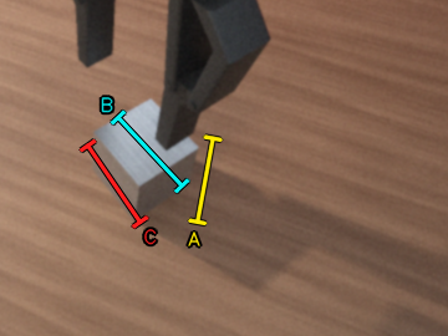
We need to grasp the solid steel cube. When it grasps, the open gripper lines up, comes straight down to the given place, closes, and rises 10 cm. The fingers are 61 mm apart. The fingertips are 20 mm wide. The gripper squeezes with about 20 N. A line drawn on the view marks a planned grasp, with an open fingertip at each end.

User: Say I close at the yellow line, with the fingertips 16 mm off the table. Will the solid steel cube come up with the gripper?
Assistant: No.
